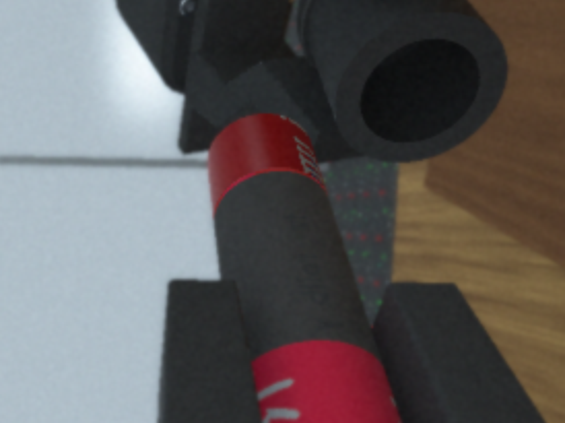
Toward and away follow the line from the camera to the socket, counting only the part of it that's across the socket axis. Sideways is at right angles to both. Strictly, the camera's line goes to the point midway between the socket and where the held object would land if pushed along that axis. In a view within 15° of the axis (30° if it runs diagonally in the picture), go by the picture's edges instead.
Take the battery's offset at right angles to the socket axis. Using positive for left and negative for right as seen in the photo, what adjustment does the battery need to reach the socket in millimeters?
-27.5 mm
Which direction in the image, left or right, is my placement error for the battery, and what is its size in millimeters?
Left, 27.5 mm
